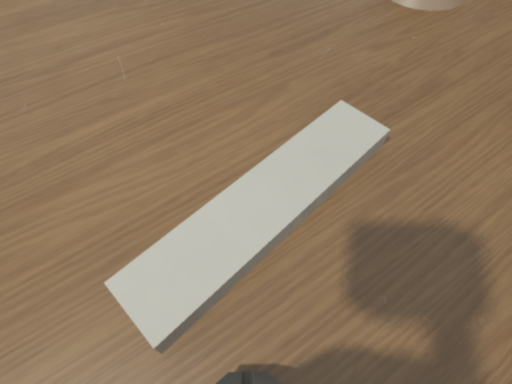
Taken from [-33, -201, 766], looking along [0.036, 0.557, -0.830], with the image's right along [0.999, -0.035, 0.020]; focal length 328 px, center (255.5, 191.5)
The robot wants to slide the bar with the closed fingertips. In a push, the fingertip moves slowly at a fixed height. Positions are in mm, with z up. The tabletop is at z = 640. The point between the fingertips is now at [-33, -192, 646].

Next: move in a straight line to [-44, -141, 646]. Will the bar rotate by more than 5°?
Yes

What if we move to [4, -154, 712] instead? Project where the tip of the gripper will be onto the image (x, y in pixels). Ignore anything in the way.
[413, 149]
